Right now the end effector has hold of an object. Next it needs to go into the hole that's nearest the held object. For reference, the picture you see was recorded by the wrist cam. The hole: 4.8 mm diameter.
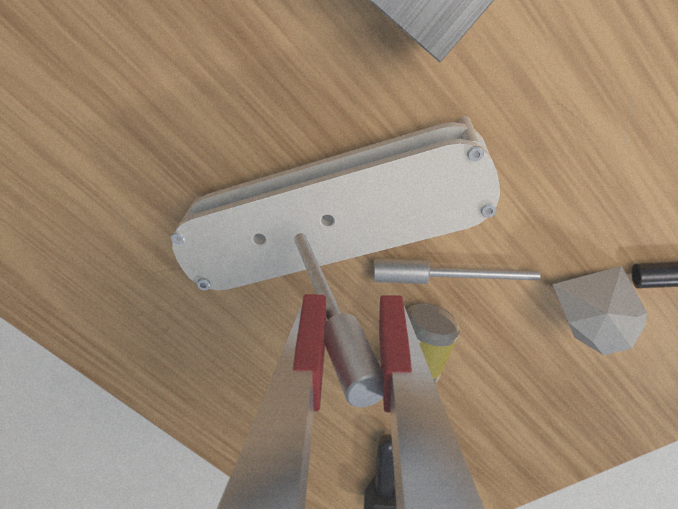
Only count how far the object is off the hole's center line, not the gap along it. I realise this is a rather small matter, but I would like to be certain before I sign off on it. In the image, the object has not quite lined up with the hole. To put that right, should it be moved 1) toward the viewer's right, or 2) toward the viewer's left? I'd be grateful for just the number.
1
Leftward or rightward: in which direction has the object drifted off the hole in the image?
Leftward
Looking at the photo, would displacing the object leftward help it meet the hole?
No
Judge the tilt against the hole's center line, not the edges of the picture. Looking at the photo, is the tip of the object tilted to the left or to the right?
To the left.
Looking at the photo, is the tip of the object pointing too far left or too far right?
It's pointing too far left.
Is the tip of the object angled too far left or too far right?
Too far left
